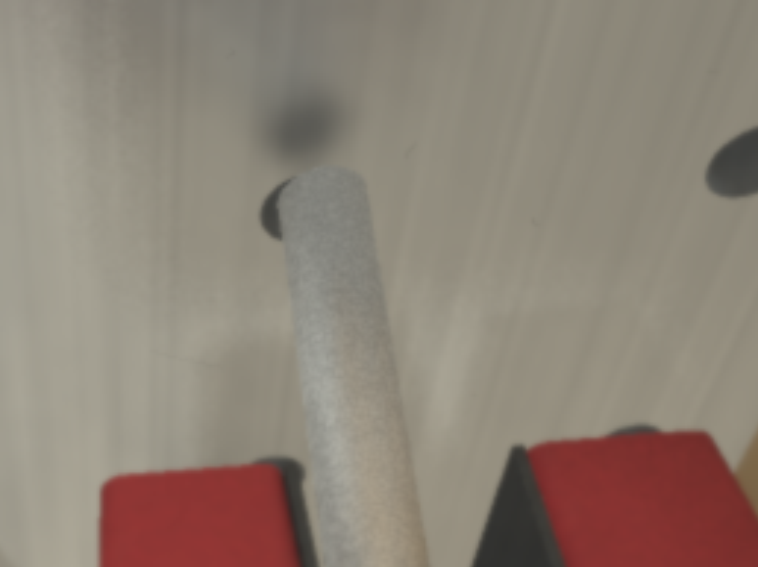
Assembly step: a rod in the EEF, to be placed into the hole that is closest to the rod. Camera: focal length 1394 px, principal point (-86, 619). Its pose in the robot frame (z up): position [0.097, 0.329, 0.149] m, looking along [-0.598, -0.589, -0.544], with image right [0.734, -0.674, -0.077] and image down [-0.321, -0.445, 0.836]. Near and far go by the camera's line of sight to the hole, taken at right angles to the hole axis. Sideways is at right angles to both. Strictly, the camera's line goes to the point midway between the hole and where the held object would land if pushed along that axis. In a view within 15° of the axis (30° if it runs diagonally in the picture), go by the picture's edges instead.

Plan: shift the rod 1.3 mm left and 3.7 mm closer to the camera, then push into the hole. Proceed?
Not yet. That move goes the wrong way. Swing the rod's rear end 4° right and 6° closer to the camera, pivoting on its tip. Shift the rod 1.3 mm left and 3.7 mm farther from the camera. Then push it straight in.
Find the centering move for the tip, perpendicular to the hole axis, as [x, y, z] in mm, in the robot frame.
[-2.4, -3.0, 0.0]
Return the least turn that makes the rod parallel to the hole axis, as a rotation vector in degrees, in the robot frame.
[-4, 6, 1]
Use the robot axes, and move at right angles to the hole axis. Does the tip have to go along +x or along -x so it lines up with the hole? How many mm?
2.4 mm -x
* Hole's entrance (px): (304, 208)
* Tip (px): (321, 191)
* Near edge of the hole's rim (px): (296, 176)
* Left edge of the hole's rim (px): (260, 222)
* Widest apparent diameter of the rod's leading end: 73 px
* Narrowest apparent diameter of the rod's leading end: 48 px
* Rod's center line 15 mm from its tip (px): (349, 380)
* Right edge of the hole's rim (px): (348, 194)
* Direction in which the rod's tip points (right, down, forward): [0.02, -0.89, 0.45]
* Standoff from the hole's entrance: 3.0 mm
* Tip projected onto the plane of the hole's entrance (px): (313, 161)
